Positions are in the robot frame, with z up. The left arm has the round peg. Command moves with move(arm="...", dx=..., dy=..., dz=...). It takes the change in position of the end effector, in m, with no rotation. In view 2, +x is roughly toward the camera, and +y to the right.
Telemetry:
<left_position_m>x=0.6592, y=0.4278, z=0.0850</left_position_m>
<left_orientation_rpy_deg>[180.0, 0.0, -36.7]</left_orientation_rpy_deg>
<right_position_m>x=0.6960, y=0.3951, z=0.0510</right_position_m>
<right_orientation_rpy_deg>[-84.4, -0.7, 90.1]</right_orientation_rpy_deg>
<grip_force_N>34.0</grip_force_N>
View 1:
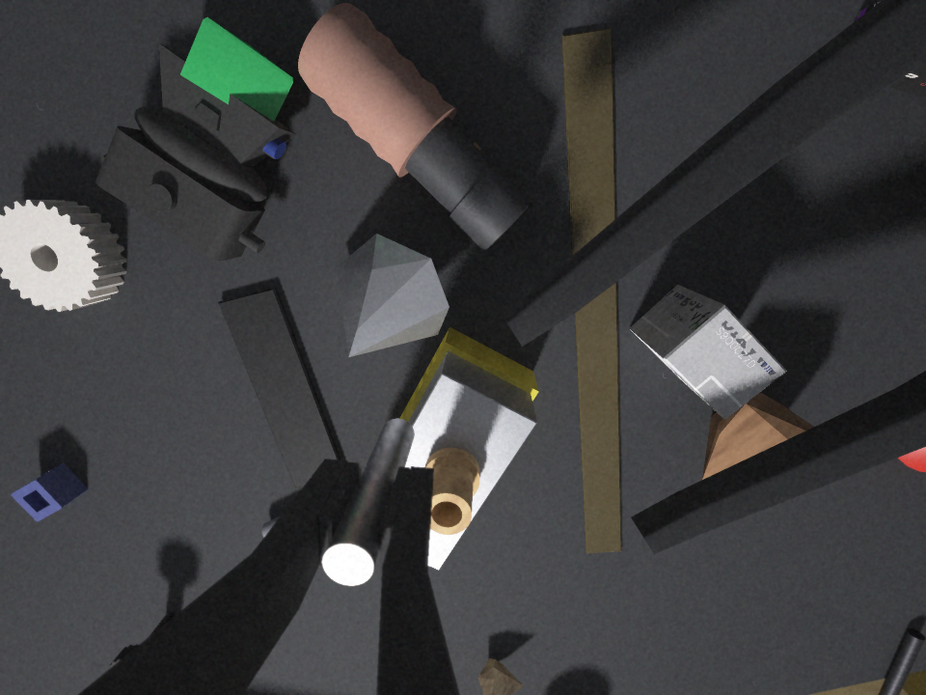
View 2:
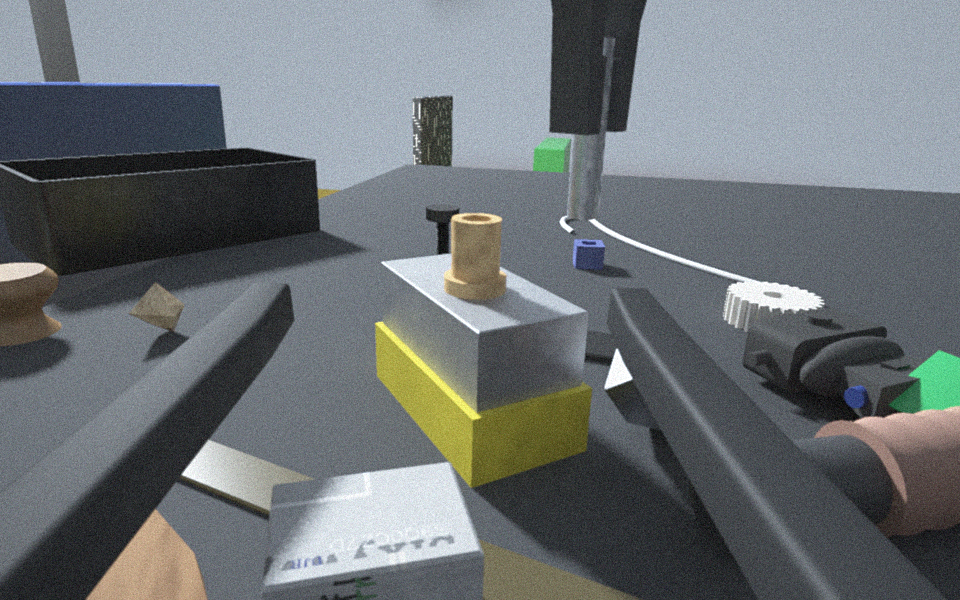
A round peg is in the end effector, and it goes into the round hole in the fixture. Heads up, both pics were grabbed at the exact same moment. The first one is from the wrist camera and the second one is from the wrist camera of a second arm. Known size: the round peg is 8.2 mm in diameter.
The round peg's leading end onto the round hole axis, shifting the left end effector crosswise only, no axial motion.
move(arm="left", dx=-0.0040, dy=-0.0278, dz=0.0000)
